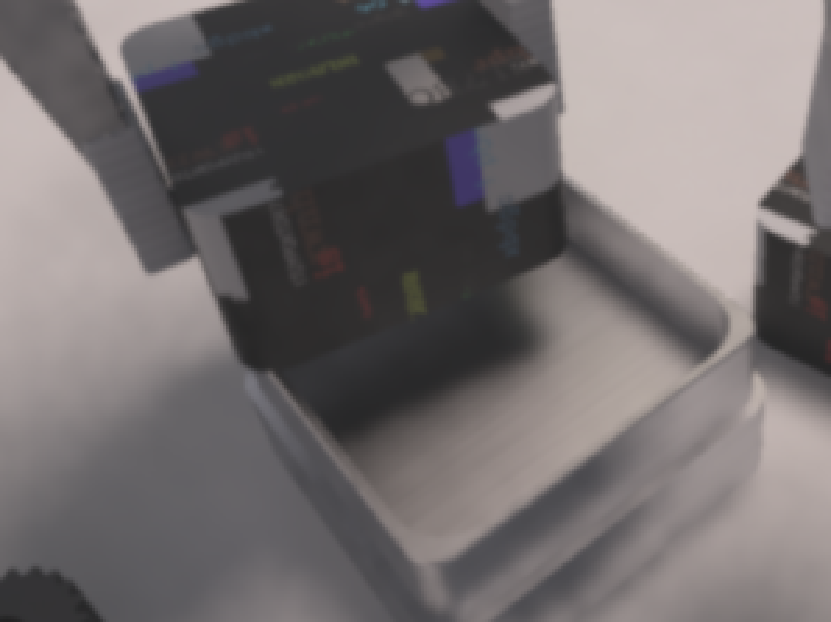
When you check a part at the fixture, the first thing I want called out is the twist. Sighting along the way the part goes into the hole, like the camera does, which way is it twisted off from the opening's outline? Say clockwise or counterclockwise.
clockwise
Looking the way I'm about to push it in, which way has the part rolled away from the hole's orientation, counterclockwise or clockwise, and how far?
Clockwise, 10°.
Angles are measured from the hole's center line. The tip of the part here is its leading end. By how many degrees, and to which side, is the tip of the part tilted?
2° to the left
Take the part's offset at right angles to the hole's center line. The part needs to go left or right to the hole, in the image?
Right
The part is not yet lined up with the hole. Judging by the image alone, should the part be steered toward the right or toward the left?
Toward the right
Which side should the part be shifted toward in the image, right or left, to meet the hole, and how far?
Right, 15.0 mm
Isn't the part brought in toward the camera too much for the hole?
No
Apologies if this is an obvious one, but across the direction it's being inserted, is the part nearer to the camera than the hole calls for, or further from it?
further
